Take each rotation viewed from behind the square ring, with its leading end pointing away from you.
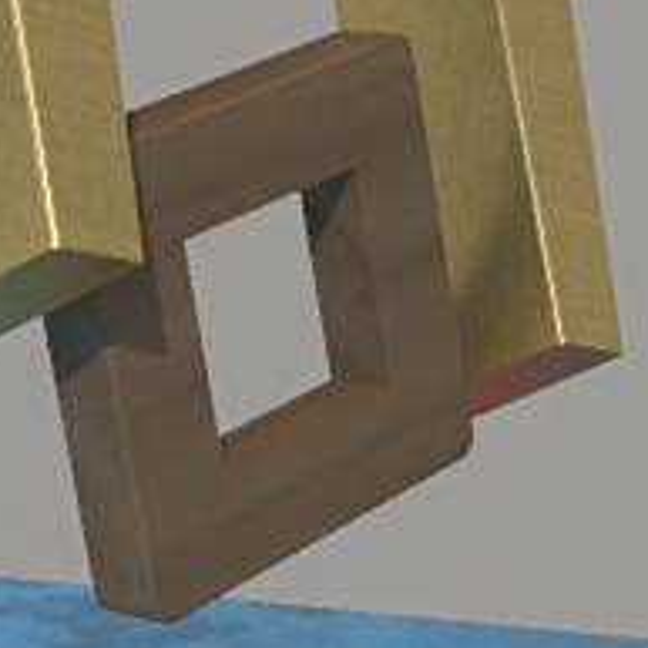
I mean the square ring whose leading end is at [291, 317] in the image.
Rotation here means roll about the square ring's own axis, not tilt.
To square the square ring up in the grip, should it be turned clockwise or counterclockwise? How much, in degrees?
27 degrees counterclockwise
